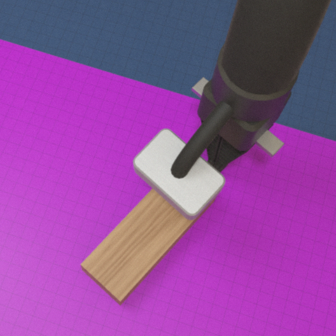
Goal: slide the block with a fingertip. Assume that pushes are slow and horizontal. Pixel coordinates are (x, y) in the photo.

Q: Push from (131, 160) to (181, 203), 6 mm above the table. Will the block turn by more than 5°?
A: Yes
